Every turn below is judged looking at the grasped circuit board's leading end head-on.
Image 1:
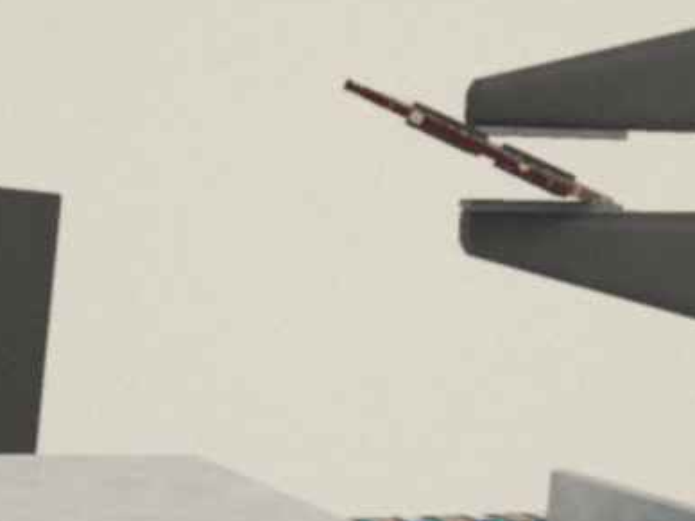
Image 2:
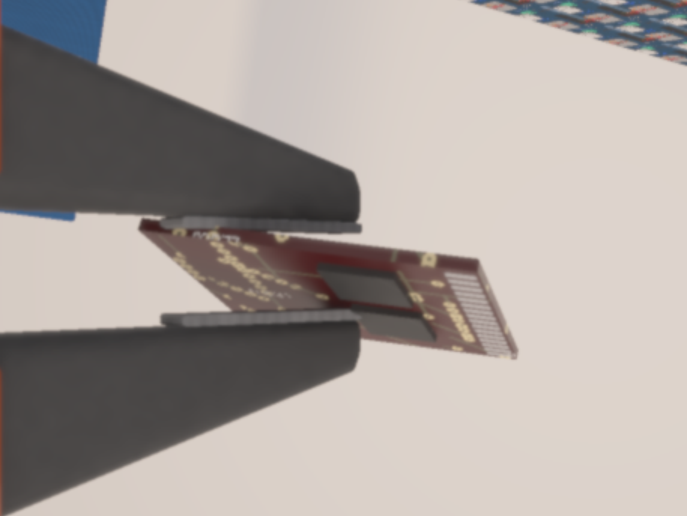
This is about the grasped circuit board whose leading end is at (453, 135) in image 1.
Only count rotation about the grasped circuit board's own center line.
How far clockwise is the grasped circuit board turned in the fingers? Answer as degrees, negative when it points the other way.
21
